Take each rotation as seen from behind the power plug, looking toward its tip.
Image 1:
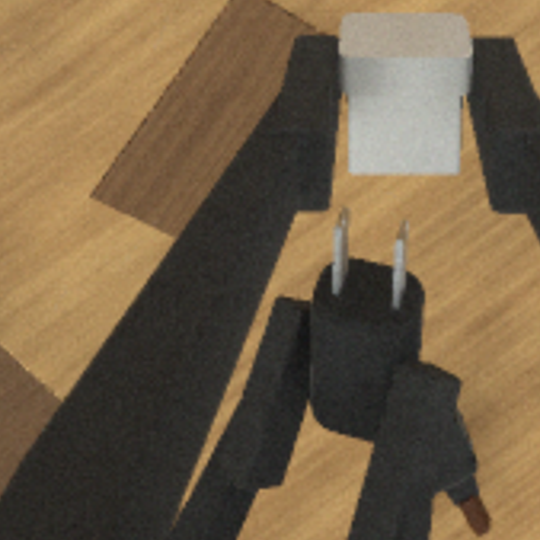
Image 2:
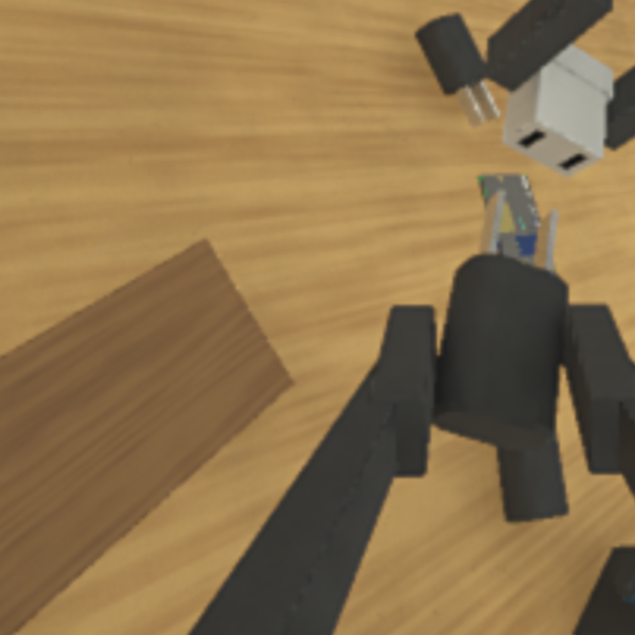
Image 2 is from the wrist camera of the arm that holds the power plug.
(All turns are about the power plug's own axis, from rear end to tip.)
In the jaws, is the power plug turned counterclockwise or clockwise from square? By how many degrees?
Clockwise, 22.9°
